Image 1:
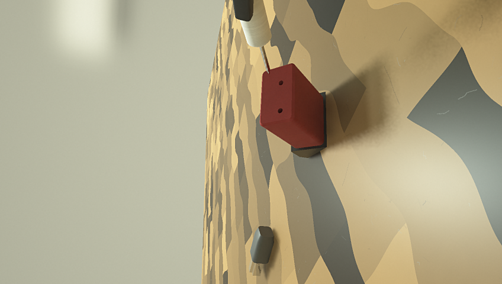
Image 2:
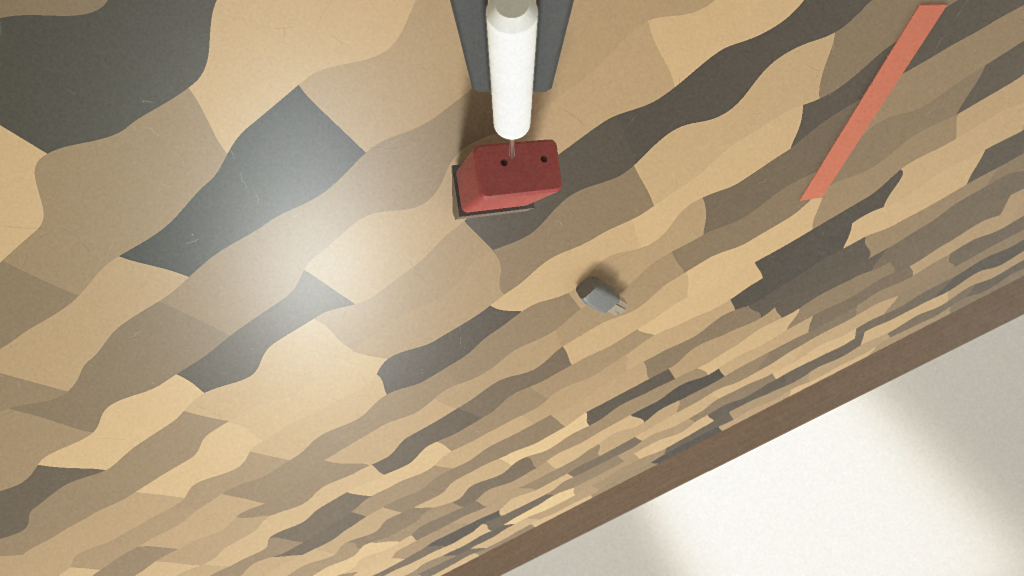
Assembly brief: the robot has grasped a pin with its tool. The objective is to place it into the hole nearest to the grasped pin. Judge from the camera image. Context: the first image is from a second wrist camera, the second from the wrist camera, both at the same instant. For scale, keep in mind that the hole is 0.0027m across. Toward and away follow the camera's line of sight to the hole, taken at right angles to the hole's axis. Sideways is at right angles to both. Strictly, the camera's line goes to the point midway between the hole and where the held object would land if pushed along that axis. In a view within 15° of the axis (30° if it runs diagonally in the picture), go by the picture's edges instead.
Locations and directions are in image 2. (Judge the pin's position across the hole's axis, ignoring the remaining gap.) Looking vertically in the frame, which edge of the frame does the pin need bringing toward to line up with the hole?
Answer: The top edge

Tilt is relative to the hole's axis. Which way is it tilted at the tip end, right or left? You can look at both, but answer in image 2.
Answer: right

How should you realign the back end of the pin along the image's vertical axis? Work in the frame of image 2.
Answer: Tilt it down

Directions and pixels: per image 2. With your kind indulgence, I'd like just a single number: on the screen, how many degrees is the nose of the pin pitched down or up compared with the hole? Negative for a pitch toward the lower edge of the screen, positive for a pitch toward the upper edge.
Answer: -15°

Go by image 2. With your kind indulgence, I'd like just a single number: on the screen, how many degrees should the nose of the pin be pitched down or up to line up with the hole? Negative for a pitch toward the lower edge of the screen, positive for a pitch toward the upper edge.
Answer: +15°
